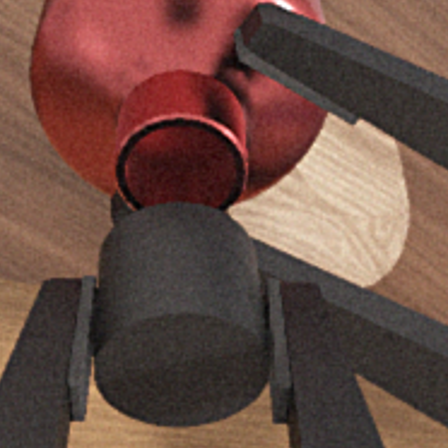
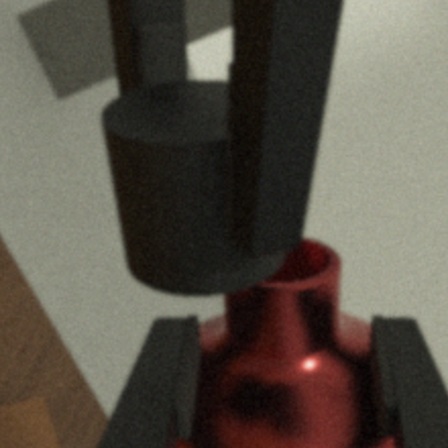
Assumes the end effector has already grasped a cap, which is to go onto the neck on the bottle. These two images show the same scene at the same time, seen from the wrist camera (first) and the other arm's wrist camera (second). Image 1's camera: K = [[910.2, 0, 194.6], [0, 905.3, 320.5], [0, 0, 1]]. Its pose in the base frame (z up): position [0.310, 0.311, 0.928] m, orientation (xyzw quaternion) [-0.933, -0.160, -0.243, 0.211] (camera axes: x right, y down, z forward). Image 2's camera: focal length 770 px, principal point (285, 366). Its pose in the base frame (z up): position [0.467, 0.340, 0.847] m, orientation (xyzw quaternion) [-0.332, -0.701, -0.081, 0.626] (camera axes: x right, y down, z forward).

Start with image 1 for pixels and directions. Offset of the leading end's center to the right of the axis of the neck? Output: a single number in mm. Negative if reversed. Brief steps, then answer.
Leading end at (177, 262), neck at (180, 174)
Gap along the axis ≈ 4.4 mm
Pushed straight on, it lands at (177, 244)
Its miss has a component of 1.7 px left
Scale that way ≈ 6.49 px/mm
Offset = 1.7 / 6.49 = 0.3 mm
Answer: -0.3
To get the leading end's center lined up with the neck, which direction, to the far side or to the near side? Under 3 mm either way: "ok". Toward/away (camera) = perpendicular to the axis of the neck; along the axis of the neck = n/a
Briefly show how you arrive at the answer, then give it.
Image 1: leading end at (177, 262), neck at (180, 174)
Image 2: leading end at (206, 255), neck at (281, 259)
Let g be the gap along the axis, d the offset away from image 1's camera, and s the offset to the right in image 1
s ≈ -0.3 mm
In image 1 it looks 13.7 mm out along the axis: 0.57 g + 0.82 d = 13.7
In image 2 it looks 0.8 mm out along the axis: 0.89 g - 0.24 d - 0.38 s = 0.8
Solving: g = 4.4 mm, d = 13.6 mm
Answer: Near side
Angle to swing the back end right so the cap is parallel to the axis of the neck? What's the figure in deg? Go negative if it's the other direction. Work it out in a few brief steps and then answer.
Leading end at (177, 262)
20 mm back along its center line: (181, 358)
If it were straight, that would be at (175, 354)
The difference has a component of 6.1 px right
At about 7.13 px/mm, that's 6.1 / 7.13 = 0.9 mm
Its back end leans asin(0.9 / 20) = 3° that way, so its leading end points left
Answer: -3
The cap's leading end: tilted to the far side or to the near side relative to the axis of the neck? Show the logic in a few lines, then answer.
If it were straight, the cap would be seen about 40° from end-on
It's seen about 43° from end-on
Its back end leans 43 - 40 = 3° to the far side, so its leading end points to the near side
Answer: Near side
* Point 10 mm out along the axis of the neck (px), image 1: (179, 214)
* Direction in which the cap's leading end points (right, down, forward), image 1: [-0.04, -0.72, 0.69]
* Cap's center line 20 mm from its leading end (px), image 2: (193, 128)
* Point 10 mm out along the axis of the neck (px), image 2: (280, 202)
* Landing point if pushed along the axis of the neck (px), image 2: (208, 280)
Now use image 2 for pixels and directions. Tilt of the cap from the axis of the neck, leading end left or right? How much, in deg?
Right, 1°
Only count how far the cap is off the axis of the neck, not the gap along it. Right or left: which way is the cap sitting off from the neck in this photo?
left
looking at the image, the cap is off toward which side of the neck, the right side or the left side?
the left side
